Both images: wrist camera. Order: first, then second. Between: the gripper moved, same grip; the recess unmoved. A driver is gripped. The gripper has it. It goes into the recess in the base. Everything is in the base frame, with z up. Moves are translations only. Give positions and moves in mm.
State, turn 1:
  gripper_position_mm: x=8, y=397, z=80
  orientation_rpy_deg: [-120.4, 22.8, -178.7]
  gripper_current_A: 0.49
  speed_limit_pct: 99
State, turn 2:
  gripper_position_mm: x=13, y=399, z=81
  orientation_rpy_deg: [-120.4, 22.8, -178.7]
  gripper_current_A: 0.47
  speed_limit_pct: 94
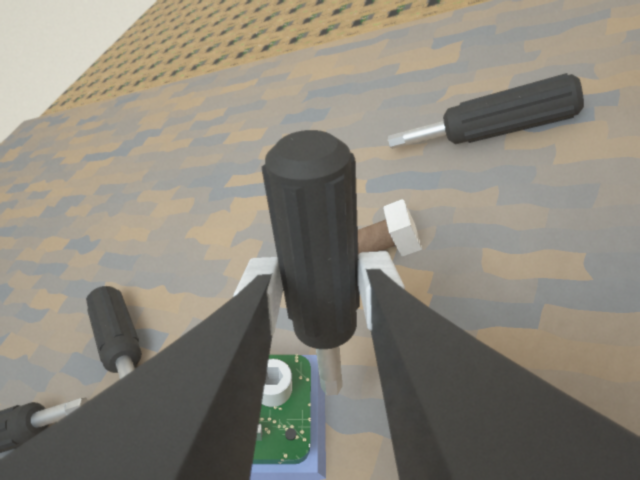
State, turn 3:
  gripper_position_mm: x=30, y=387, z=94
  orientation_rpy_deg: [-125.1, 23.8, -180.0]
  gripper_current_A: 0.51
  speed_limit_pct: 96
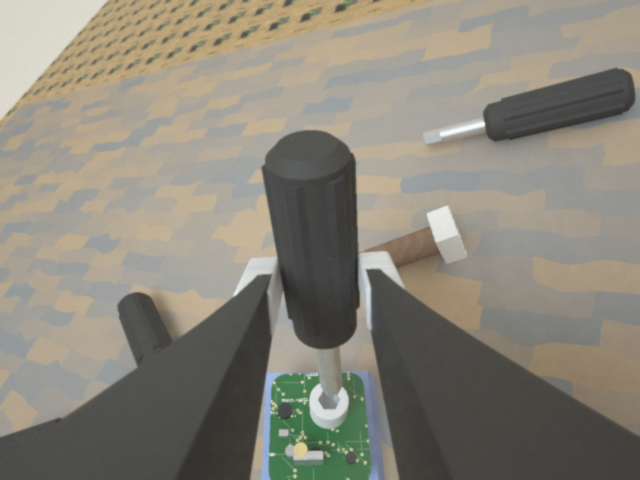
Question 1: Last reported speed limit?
96%

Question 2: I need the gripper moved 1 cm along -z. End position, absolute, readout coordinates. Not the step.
x=30, y=387, z=84
